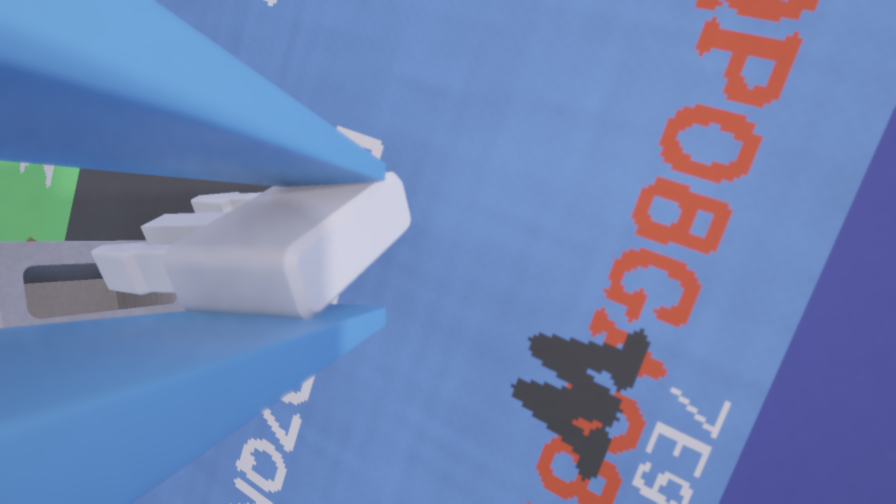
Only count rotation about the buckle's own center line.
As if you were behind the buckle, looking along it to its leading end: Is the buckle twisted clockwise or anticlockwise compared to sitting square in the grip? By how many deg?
anticlockwise, 26.2 degrees
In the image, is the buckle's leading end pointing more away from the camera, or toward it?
away
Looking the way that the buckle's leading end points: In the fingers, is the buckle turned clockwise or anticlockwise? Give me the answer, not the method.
anticlockwise
